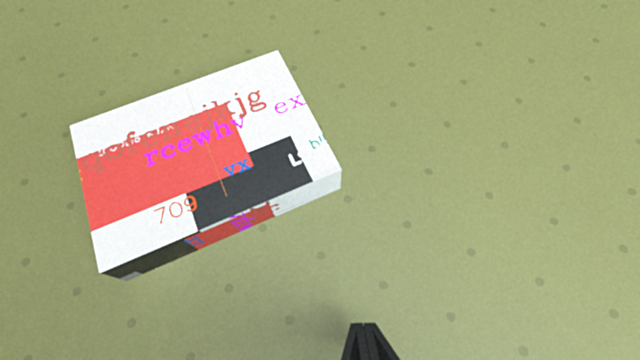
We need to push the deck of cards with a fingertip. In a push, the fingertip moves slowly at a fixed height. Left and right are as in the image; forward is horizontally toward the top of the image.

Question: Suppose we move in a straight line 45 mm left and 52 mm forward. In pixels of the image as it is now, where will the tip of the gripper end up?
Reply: (232, 185)

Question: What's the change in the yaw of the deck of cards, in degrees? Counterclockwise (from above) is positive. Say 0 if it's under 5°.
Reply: 0
